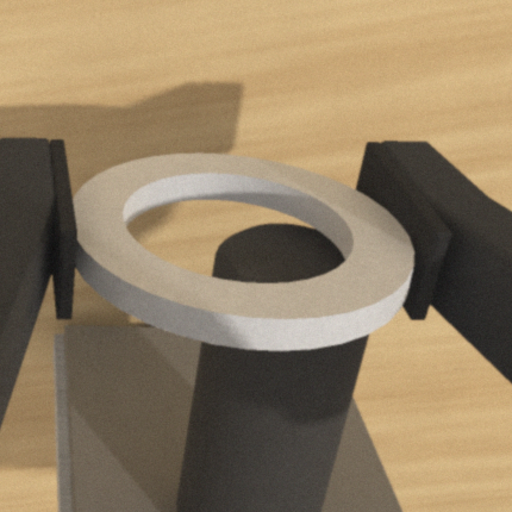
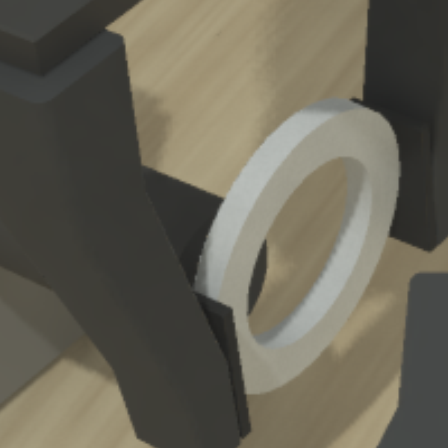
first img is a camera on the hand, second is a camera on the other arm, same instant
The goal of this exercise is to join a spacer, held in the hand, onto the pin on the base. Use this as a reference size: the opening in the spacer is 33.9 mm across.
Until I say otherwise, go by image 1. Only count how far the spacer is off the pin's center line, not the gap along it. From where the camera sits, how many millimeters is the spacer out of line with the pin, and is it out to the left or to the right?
10.0 mm, to the left
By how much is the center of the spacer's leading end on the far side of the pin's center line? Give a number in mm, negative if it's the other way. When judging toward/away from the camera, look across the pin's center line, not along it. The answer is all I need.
-6.3
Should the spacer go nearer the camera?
No
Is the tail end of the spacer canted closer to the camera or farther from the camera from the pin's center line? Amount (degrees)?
farther, 5°
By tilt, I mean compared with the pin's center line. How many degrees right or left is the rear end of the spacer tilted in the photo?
2° left.
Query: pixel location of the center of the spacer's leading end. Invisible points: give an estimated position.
(231, 250)
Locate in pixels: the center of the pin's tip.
(297, 261)
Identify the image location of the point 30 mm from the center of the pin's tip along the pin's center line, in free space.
(334, 89)
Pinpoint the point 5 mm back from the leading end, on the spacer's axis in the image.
(235, 222)
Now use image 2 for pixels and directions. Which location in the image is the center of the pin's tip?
(226, 284)
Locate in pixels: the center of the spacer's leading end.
(286, 241)
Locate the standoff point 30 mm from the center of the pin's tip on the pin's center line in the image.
(378, 351)
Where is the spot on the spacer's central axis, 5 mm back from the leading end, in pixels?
(311, 253)
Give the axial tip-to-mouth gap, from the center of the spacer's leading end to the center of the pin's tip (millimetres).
3.6 mm
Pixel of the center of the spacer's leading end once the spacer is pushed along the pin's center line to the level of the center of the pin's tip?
(269, 234)
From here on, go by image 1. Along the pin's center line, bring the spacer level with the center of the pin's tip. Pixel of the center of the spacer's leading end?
(228, 269)
